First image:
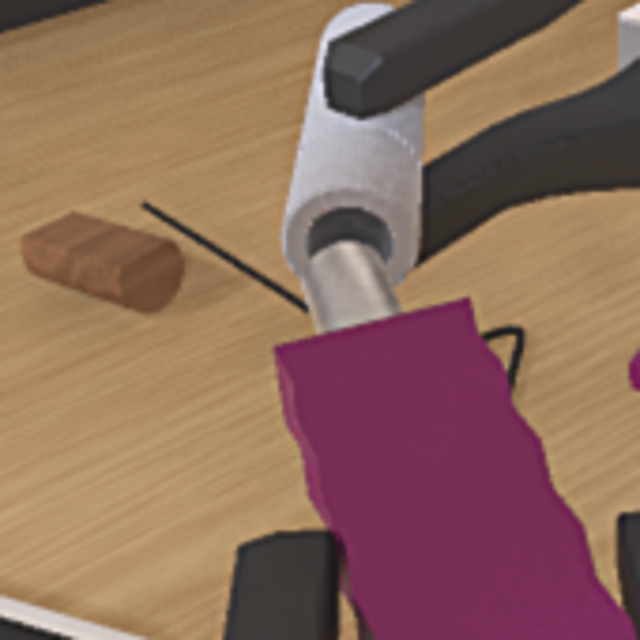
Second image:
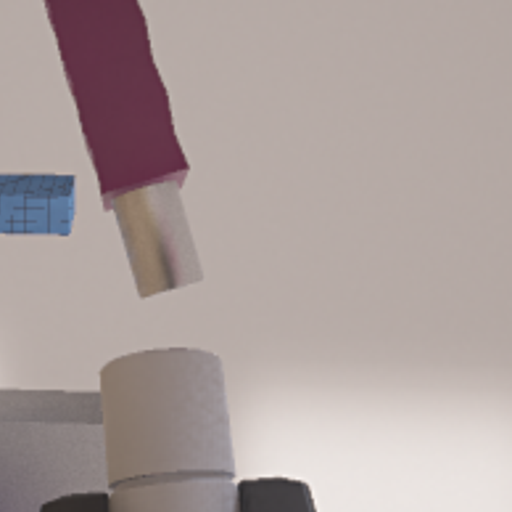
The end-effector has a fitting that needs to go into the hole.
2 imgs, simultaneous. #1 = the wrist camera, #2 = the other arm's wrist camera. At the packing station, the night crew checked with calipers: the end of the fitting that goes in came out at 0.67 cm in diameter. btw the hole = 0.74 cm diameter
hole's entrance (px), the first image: (349, 245)
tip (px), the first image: (341, 273)
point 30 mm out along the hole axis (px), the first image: (320, 485)
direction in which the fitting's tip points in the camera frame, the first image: [-0.29, -0.62, 0.73]
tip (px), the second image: (172, 289)
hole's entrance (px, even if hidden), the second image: (160, 364)
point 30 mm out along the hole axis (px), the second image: (133, 89)
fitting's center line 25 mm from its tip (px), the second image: (101, 46)
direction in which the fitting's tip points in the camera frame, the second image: [0.28, 0.96, -0.06]
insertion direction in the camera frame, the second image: [0.07, 0.93, -0.36]
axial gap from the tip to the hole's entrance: 7.3 mm
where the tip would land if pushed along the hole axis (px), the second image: (180, 362)
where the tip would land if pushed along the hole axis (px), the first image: (347, 225)
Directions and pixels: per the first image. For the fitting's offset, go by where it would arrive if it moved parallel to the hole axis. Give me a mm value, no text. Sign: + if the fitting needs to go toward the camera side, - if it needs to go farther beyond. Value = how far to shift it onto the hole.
-1.9
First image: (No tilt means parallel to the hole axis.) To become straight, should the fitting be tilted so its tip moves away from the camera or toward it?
It should be tilted so its tip moves away from the camera.
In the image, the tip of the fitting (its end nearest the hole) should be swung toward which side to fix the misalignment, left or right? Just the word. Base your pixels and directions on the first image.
right
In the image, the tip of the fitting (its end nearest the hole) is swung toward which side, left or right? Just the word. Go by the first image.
left
